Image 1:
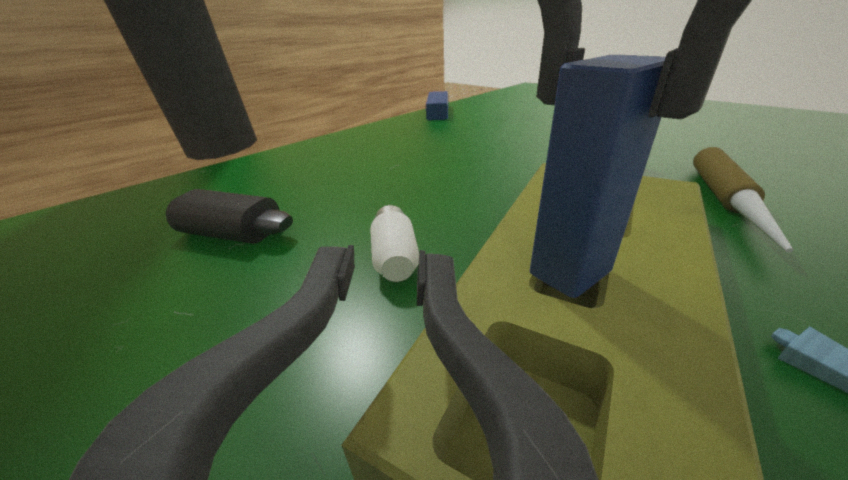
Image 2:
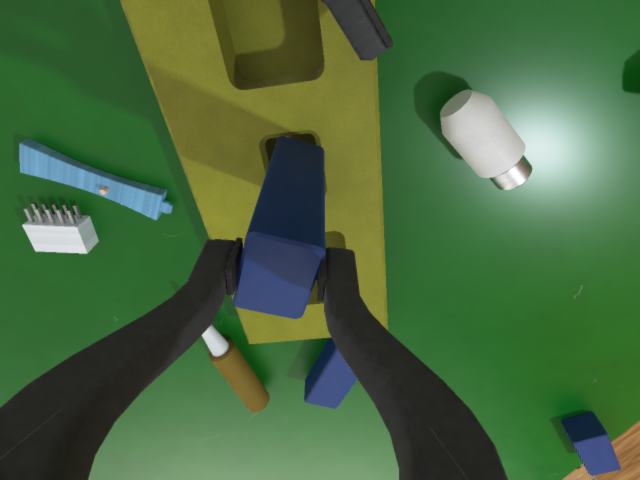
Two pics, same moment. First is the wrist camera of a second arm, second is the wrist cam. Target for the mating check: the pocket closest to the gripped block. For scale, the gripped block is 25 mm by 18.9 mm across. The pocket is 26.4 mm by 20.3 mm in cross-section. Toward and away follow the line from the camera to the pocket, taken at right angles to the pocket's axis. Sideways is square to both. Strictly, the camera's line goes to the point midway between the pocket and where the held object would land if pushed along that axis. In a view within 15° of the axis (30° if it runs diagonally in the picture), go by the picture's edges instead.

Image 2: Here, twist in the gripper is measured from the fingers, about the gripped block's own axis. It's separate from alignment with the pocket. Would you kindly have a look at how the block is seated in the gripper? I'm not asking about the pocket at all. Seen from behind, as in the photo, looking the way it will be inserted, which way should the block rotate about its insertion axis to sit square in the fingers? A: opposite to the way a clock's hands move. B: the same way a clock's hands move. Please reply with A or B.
A
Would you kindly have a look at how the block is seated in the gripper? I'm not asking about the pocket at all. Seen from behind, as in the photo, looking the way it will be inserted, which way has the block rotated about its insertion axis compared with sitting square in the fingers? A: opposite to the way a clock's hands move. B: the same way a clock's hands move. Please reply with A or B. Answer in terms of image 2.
B
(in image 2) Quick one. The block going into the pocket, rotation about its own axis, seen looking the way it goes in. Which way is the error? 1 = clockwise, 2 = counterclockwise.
1
